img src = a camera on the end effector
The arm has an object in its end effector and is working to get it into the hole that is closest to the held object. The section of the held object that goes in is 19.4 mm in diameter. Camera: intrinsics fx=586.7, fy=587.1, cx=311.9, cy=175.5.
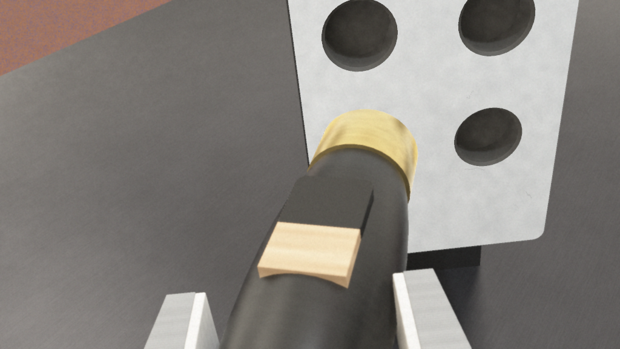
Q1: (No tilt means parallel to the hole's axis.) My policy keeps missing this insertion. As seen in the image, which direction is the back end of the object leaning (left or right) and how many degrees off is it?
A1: Left, 17 degrees
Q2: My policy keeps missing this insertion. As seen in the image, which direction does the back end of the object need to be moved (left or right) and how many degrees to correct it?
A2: Right, 17 degrees
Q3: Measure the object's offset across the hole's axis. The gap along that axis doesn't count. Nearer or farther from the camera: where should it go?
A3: farther
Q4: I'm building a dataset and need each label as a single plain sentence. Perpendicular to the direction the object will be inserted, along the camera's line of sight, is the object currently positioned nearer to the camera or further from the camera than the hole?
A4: It is positioned nearer to the camera.
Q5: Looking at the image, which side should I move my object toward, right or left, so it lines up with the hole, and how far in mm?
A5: Right, 4.5 mm
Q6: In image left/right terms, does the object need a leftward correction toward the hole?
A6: No
